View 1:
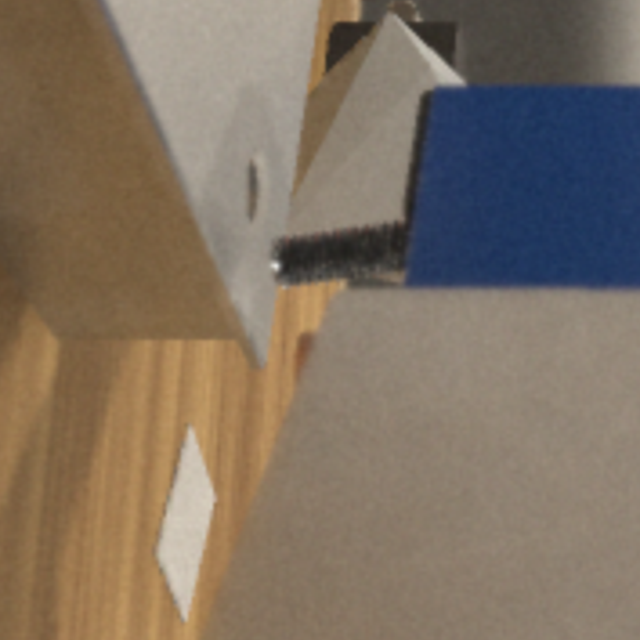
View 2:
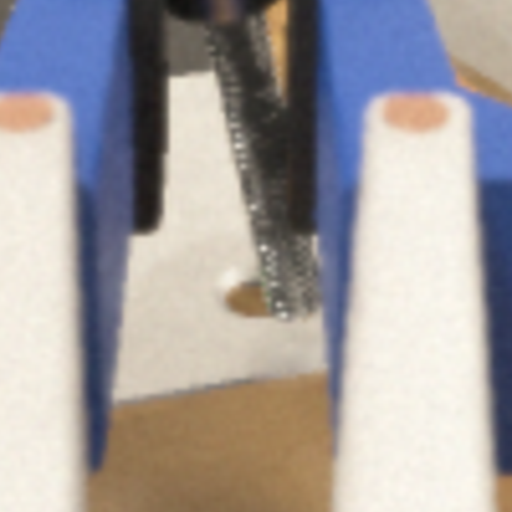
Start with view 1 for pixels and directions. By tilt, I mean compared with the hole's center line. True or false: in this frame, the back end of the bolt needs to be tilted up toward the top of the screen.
False
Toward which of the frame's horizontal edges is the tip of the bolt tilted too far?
Toward the bottom edge
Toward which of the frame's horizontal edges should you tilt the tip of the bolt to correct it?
Toward the top edge
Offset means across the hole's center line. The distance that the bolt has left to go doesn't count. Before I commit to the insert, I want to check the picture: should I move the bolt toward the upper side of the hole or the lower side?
Move it toward the upper side in the picture.
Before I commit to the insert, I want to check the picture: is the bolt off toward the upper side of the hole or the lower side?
It's off toward the lower side in the picture.
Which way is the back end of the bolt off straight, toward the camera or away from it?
Toward the camera, by 8°.
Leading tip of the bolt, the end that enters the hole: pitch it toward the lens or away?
Toward the lens
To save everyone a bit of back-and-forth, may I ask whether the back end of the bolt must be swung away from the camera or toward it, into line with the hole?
Away
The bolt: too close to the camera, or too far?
Too close
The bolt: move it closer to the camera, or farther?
Farther
